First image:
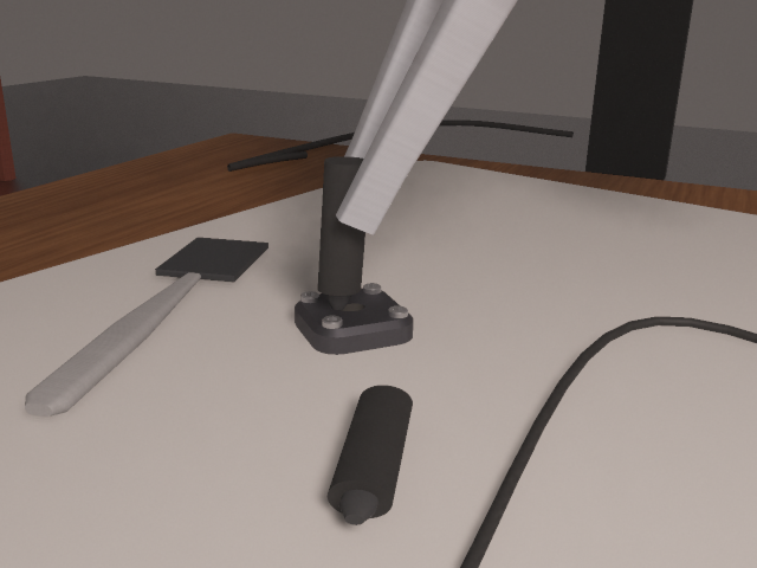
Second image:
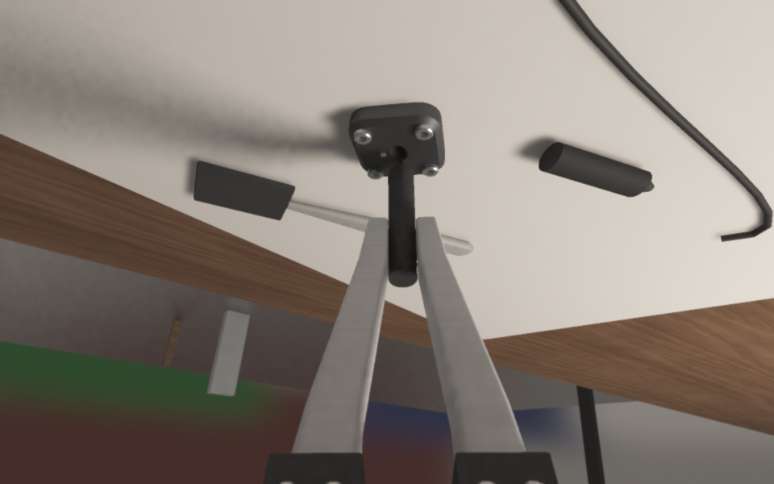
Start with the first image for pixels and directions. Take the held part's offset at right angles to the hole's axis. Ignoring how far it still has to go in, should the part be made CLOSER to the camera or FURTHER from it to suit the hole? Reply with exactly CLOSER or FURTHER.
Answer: FURTHER
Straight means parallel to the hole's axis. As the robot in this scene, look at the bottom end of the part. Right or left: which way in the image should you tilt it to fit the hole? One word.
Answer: right
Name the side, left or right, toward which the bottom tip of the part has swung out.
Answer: left
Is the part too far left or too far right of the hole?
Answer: left
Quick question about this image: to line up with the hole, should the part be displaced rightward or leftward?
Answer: It should be displaced rightward.
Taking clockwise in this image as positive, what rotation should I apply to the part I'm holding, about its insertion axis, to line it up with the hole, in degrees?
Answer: -9°
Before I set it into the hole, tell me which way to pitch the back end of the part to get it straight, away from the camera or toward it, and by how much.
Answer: Away from the camera by 3°
